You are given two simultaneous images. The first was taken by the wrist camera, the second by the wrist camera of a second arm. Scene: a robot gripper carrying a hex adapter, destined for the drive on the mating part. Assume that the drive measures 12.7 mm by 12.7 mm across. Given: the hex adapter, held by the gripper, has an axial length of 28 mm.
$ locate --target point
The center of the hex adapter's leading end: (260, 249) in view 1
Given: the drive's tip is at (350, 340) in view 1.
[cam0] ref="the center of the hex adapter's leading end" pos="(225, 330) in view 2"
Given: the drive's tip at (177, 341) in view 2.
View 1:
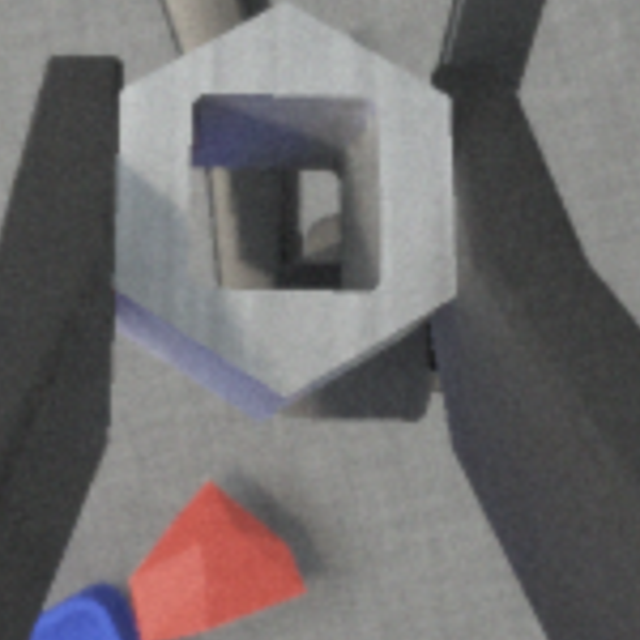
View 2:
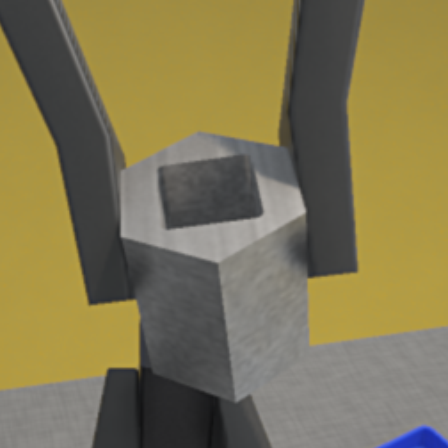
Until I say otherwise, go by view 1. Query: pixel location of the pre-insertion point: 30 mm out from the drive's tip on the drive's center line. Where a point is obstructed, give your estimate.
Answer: (320, 373)
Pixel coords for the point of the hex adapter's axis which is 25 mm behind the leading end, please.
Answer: (282, 198)
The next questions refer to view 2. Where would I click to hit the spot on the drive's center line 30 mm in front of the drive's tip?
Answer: (185, 185)
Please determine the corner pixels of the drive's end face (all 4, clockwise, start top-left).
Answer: (139, 316), (211, 317), (219, 367), (140, 367)
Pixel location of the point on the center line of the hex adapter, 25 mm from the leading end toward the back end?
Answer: (210, 209)
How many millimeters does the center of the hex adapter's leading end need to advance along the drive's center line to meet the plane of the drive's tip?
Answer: 9 mm
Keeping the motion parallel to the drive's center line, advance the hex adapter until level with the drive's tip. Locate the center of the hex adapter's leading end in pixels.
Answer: (221, 373)
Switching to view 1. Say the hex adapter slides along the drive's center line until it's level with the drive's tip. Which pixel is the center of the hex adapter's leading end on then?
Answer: (272, 246)
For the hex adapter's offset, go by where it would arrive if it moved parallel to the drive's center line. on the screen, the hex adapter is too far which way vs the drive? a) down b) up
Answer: b
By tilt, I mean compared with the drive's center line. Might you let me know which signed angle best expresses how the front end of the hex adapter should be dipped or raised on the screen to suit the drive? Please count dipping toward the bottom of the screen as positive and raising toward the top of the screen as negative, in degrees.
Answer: -9.6°
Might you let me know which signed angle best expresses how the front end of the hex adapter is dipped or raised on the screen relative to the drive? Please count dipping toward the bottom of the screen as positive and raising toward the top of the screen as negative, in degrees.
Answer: +9.6°
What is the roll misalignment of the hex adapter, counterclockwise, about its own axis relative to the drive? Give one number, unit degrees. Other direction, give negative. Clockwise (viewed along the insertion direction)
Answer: 0.0
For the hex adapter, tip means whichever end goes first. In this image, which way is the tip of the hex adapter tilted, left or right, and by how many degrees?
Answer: Left, 10.0 degrees
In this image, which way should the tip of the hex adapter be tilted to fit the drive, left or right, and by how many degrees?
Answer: Right, 10.0 degrees
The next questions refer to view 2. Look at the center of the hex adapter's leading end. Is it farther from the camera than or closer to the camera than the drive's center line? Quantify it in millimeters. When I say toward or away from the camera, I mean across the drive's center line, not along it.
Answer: Closer, 7 mm
